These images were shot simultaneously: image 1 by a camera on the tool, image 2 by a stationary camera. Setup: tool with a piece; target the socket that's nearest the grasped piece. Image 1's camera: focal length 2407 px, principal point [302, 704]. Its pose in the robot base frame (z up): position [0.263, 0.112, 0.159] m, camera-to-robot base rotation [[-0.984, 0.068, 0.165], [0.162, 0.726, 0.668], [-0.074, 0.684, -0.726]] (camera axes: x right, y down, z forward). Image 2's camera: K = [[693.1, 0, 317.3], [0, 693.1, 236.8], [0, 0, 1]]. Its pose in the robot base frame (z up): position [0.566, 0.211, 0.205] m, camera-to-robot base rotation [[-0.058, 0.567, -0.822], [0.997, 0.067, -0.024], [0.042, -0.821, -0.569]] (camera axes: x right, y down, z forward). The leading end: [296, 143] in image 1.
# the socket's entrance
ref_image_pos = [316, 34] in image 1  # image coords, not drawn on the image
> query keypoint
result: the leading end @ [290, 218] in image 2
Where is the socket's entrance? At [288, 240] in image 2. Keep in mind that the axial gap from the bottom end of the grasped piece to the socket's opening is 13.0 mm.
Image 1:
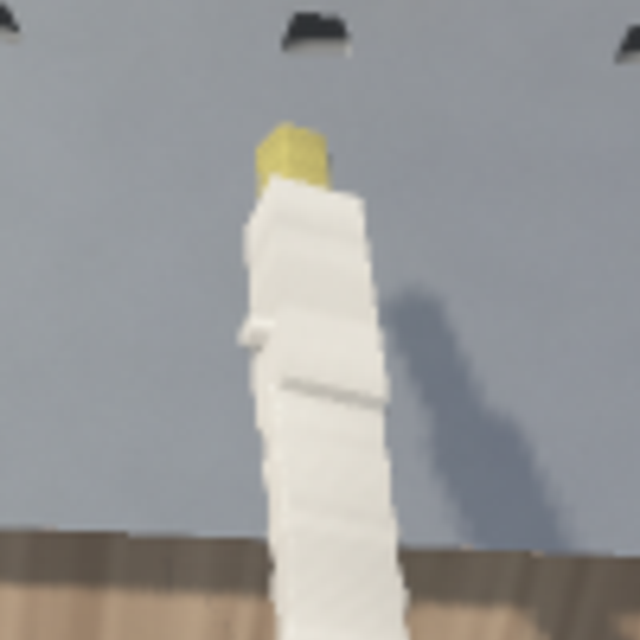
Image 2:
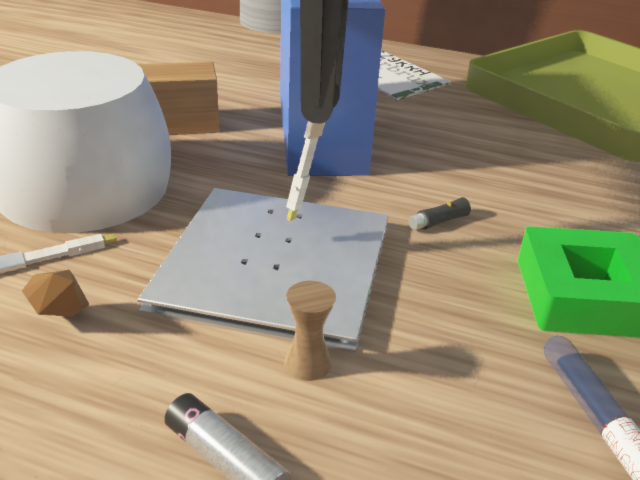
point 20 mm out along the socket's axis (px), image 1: [294, 189]
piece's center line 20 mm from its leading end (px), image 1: [317, 368]
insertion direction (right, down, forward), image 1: [0.07, -0.68, 0.73]
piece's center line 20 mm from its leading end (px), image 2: [300, 182]
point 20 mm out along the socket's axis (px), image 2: [289, 205]
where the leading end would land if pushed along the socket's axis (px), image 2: [290, 240]
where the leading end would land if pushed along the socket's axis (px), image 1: [310, 46]
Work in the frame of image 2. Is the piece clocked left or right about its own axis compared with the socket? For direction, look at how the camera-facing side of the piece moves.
left
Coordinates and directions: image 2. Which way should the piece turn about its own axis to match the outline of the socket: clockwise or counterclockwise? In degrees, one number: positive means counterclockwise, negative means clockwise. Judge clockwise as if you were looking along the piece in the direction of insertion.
22
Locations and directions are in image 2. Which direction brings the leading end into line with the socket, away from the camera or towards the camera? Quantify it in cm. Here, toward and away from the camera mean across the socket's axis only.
0.06 cm away
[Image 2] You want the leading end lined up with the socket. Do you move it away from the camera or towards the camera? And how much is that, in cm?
0.06 cm away
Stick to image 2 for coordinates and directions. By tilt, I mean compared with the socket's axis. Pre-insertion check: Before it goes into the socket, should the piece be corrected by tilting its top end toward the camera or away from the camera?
Its top end should be tilted 5° toward the camera.
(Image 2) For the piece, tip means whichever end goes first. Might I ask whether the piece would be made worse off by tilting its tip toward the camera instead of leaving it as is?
Yes
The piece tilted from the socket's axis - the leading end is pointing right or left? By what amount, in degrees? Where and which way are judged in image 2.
12° left
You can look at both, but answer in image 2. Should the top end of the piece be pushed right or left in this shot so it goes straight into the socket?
Left.
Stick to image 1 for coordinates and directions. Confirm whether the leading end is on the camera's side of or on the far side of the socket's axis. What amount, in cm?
0.10 cm to the far side
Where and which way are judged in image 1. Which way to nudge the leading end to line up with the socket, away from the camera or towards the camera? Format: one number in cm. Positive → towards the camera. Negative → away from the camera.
0.10
